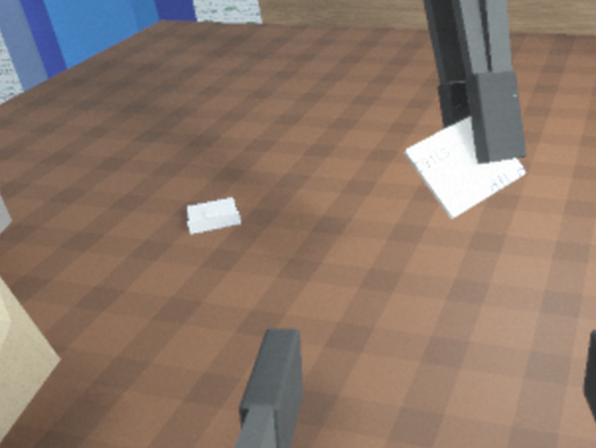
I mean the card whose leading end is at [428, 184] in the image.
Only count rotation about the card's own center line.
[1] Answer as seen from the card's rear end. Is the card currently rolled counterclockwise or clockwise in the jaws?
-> clockwise
